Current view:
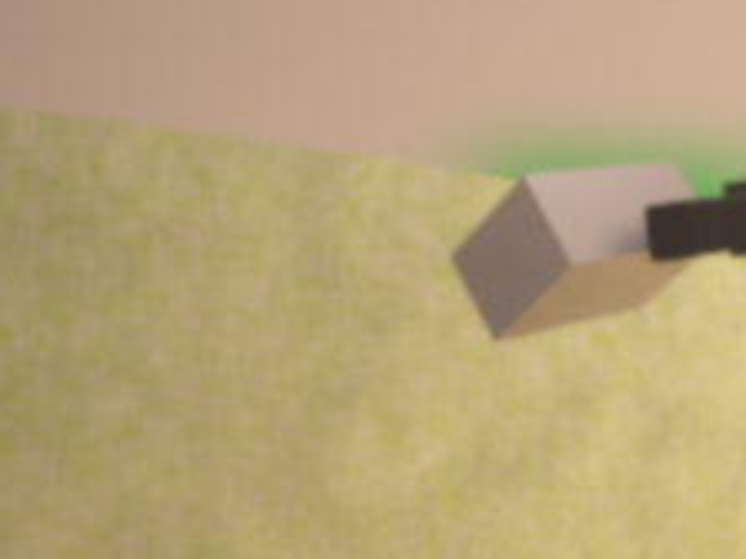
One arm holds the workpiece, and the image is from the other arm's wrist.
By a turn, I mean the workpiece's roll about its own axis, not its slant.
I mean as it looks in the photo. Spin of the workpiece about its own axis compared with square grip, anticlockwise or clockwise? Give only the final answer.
anticlockwise
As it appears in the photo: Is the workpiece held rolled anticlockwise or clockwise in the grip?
anticlockwise
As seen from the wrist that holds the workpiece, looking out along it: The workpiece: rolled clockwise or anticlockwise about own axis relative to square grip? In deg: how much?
clockwise, 29 deg
